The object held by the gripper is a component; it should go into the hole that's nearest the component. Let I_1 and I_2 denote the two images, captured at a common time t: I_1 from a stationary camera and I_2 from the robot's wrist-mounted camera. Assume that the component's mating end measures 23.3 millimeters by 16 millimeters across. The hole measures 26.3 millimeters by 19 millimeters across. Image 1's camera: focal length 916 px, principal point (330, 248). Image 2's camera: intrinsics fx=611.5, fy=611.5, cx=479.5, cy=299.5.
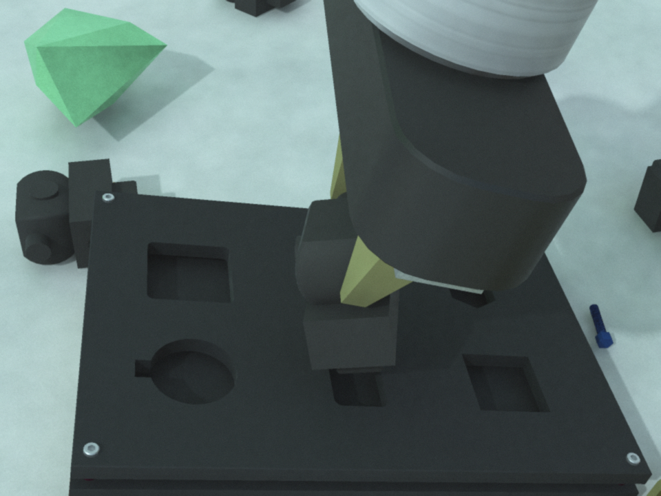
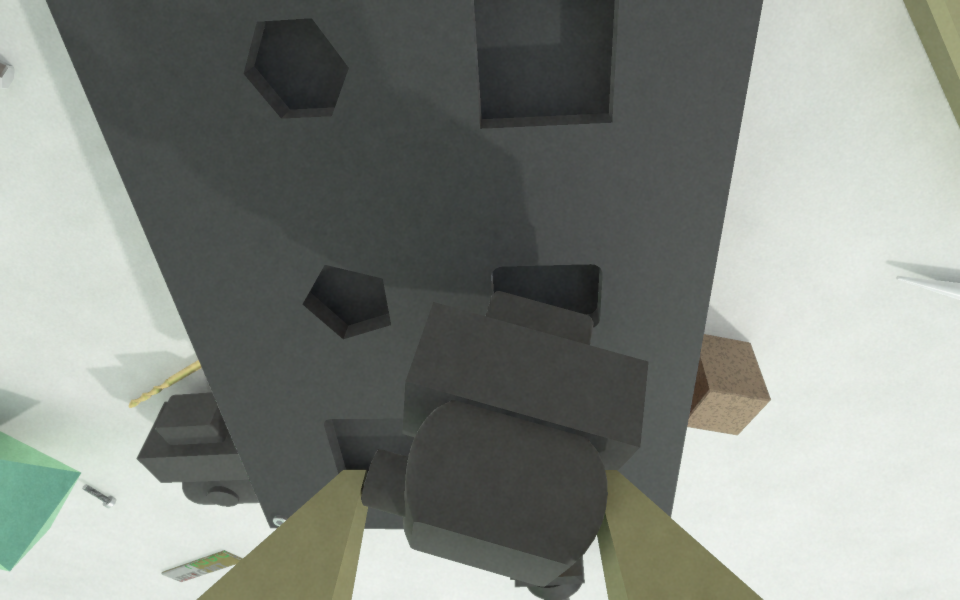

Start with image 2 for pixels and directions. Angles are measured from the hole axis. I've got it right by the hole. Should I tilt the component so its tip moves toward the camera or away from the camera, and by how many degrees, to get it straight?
Tip away from the camera, 18.5°

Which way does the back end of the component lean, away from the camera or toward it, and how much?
Away from the camera, 18.5 degrees.

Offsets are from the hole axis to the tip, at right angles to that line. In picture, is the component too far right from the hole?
No

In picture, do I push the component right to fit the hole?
Yes

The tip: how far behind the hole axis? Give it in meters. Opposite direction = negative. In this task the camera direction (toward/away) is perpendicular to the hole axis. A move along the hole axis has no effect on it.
0.000

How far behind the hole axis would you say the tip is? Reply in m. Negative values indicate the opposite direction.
0.000

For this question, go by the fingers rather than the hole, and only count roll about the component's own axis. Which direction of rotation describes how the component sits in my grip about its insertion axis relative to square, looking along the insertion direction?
Clockwise

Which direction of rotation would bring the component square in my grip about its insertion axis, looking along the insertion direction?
Counterclockwise

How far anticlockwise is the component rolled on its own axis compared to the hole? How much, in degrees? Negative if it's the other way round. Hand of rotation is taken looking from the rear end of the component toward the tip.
-14.2

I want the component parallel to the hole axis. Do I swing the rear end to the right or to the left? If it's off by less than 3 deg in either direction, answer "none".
Right
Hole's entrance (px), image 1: (356, 376)
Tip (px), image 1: (362, 352)
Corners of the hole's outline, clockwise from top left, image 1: (324, 347), (375, 350), (389, 407), (335, 405)
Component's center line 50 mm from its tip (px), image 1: (342, 225)
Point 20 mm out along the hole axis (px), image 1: (369, 336)
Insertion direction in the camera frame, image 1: [-0.21, 0.76, 0.62]
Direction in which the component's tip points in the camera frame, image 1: [0.14, 0.86, 0.49]
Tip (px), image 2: (537, 321)
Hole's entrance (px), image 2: (546, 298)
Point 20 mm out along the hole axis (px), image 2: (549, 351)
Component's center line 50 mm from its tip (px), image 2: (487, 541)
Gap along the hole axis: 0.009 m
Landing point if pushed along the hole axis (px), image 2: (536, 297)
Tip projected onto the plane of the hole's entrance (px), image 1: (356, 371)

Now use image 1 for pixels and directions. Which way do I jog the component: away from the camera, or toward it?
toward

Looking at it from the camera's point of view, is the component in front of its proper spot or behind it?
behind
